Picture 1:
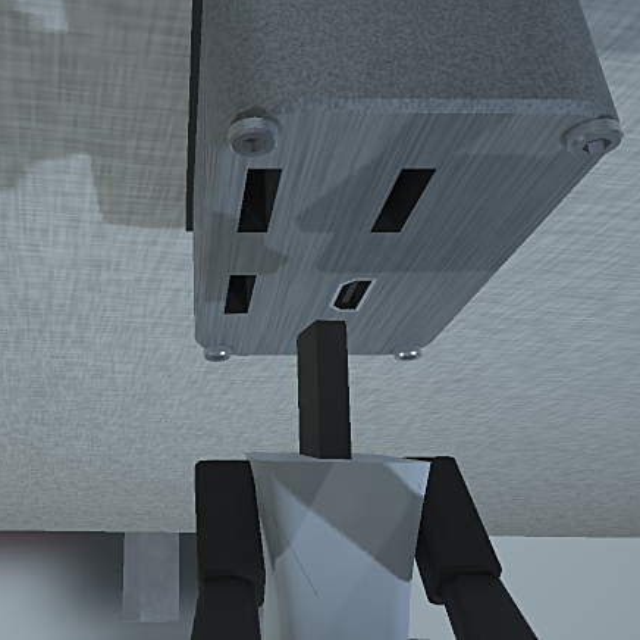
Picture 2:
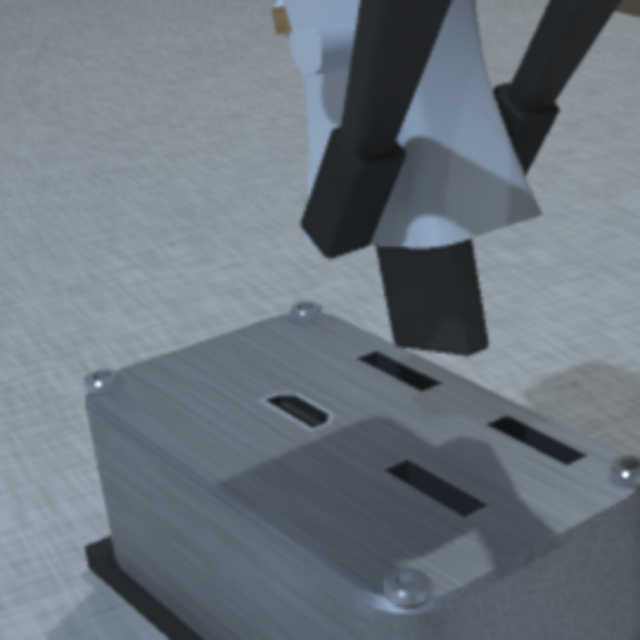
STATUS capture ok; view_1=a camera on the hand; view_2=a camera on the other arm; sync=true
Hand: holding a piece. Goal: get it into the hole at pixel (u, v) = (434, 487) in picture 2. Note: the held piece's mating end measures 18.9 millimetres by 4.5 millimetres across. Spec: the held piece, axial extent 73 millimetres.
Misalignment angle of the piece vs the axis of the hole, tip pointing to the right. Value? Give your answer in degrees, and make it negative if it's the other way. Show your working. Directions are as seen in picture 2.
Tip at (440, 348)
30 mm back along its center line: (407, 159)
If it were straight, that would be at (434, 164)
The difference has a component of 26.5 px to the left
At about 6.63 px/mm, that's 26.5 / 6.63 = 4.0 mm
Its back end leans asin(4.0 / 30) = 8° that way, so its tip points to the right
Answer: 8

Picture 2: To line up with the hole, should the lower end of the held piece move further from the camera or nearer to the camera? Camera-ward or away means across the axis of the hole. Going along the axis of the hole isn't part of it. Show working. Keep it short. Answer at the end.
Picture 2: tip at (440, 348), hole at (434, 487)
Picture 1: tip at (319, 328), hole at (400, 203)
Let g be the gap along the axis, d the offset away from picture 2's camera, and s the offset to the right in picture 2
s ≈ 1.8 mm
In picture 2 it looks 22.4 mm out along the axis: 0.86 g + 0.52 d = 22.4
In picture 1 it looks -15.2 mm across the axis (right is positive): -0.86 d - 0.51 s = -15.2
Solving: g = 16.0 mm, d = 16.6 mm
Answer: Nearer

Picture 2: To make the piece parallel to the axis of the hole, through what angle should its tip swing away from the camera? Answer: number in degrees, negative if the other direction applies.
11
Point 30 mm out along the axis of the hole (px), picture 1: (431, 394)
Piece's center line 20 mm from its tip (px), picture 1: (323, 460)
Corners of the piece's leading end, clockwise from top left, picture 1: (297, 334), (315, 320), (344, 320), (322, 335)
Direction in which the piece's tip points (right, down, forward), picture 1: [0.01, -0.97, 0.24]
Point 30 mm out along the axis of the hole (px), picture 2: (427, 309)
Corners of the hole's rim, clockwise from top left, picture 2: (383, 470), (407, 459), (488, 505), (464, 517)
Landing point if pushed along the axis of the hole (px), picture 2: (444, 435)
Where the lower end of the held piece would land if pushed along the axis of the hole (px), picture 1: (310, 237)
